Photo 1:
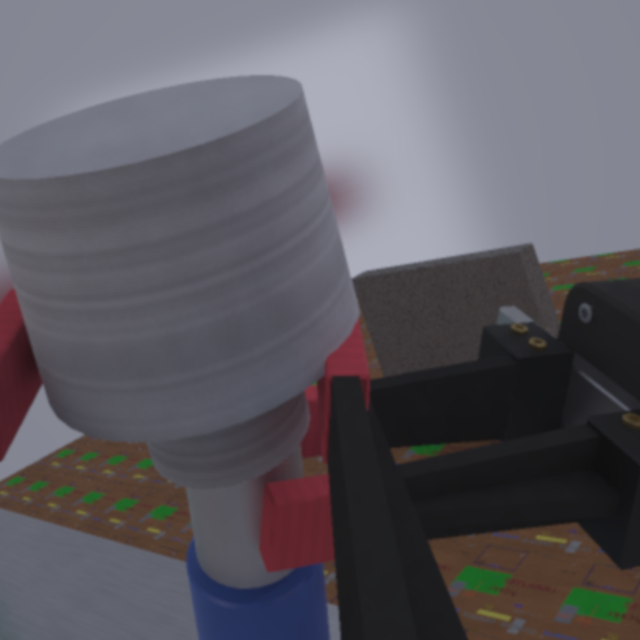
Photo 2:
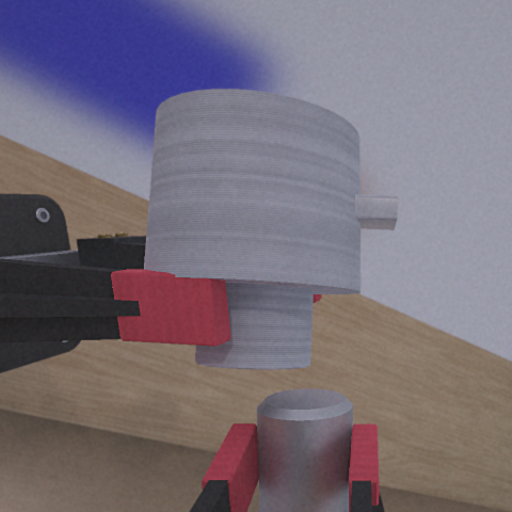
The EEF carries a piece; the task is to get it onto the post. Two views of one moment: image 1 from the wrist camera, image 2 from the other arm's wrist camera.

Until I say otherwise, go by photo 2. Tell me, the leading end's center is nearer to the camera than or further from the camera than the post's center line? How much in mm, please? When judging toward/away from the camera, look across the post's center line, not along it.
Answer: 6 mm further

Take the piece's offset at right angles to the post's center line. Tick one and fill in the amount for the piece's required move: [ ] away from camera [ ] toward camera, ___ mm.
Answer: Toward camera, 6 mm

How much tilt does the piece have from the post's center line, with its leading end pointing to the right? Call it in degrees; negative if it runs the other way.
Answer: -3

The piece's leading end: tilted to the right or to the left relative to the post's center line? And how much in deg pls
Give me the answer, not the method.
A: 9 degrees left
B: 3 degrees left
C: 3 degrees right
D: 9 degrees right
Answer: B

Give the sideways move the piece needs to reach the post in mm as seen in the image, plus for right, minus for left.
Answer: +13 mm

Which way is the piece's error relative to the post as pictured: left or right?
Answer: Left

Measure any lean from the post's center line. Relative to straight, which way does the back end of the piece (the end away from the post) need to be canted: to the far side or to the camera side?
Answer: Camera side

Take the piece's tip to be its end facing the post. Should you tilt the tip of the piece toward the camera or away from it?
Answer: away
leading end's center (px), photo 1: (231, 430)
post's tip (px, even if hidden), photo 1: (237, 419)
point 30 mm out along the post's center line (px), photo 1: (220, 284)
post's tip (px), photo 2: (305, 398)
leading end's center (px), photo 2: (254, 363)
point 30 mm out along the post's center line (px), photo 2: (303, 278)
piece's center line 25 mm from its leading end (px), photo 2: (257, 266)
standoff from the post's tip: 8 mm
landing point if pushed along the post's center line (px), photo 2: (255, 394)
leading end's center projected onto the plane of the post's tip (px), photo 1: (235, 468)

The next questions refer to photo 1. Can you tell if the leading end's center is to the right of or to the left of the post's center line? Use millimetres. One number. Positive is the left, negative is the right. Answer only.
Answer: 1

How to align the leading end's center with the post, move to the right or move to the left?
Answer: right
